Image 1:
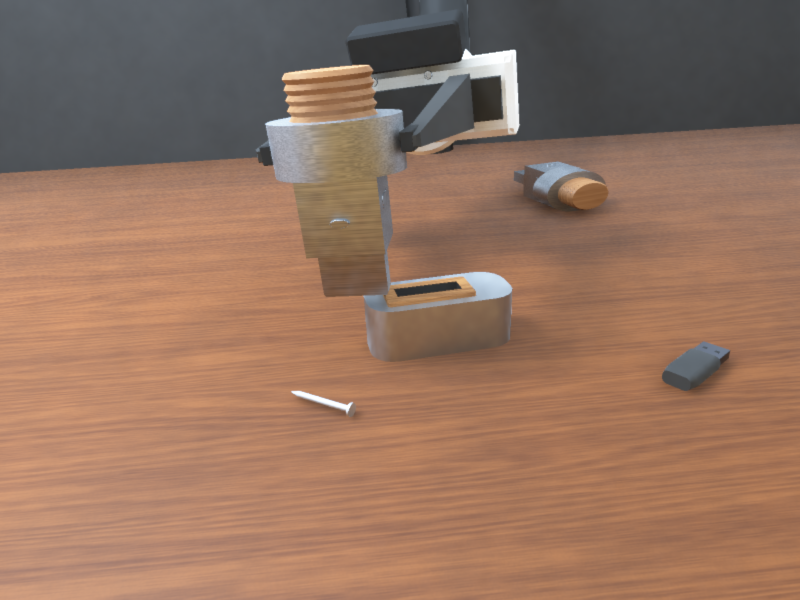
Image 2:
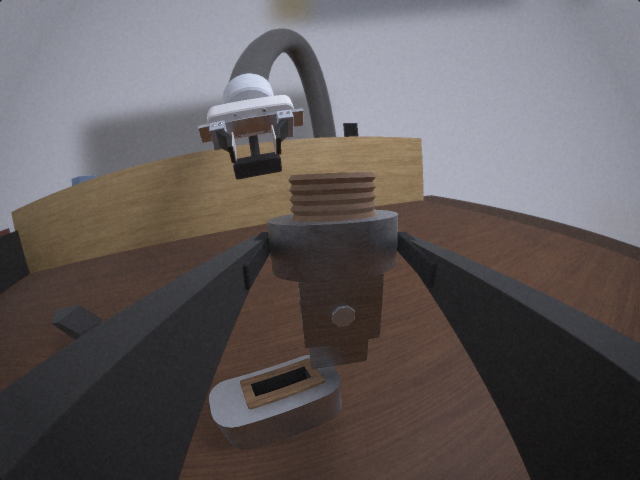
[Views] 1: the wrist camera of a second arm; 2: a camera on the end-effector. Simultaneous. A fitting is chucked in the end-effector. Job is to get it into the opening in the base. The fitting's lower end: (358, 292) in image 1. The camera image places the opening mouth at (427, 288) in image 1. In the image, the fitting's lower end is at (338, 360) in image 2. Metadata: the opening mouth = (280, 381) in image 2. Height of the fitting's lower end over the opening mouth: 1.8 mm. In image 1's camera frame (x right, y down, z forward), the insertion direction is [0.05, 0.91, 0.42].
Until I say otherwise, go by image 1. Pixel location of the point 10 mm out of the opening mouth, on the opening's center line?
(427, 269)
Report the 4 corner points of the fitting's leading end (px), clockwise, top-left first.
(330, 289), (389, 287), (387, 294), (326, 297)
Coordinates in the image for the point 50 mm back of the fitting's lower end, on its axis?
(343, 189)
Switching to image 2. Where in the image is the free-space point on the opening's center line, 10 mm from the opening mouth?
(277, 369)
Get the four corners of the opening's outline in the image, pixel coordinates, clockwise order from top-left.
(250, 384), (304, 366), (311, 377), (255, 396)
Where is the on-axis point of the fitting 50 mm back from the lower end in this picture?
(336, 281)
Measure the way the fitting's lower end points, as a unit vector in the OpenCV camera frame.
[0.05, 0.96, 0.26]
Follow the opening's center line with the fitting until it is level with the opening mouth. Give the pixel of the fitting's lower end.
(338, 362)
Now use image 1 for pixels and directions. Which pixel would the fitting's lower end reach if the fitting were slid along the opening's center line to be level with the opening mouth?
(358, 295)
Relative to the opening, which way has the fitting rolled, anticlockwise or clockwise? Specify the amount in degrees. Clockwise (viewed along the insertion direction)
Clockwise, 18.4°
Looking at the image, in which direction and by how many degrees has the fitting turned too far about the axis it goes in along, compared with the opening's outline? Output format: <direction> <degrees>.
clockwise 18.4
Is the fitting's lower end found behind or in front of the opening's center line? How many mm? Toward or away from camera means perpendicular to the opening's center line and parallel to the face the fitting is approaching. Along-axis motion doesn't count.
In front, 3.4 mm
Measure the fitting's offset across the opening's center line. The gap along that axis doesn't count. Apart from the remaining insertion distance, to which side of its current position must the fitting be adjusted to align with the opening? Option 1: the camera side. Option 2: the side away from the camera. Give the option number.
2
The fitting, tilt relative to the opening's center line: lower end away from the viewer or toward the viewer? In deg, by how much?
Away, 1.2°
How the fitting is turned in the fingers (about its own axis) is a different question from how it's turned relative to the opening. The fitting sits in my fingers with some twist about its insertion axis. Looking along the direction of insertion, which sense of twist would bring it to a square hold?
Clockwise
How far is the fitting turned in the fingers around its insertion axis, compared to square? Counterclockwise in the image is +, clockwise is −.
7.6°
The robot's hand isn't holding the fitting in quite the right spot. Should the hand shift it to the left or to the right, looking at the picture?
It should shift it to the right.
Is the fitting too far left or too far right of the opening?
left
